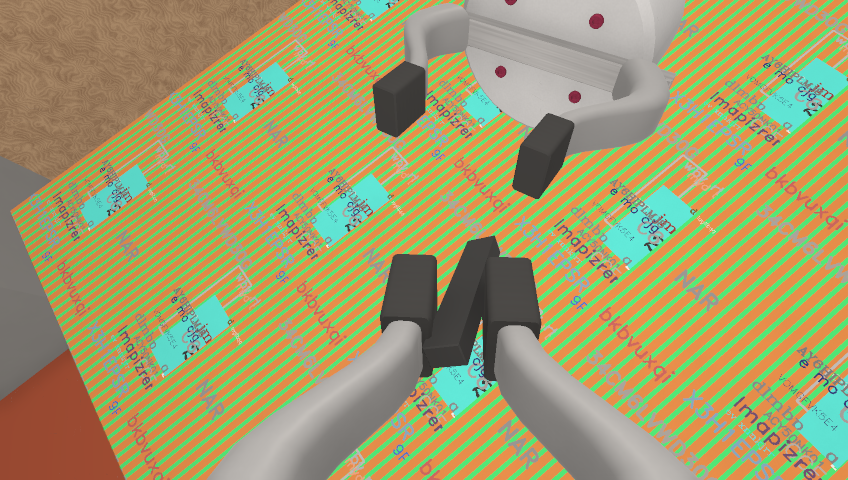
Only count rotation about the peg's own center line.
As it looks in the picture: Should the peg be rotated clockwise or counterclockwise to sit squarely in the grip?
clockwise
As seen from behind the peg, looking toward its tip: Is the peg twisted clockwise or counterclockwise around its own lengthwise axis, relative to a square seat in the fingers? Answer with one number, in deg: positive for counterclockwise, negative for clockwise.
20
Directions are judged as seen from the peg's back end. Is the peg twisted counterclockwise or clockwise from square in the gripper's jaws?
counterclockwise
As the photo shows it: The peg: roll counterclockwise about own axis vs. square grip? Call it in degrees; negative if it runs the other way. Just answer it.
20
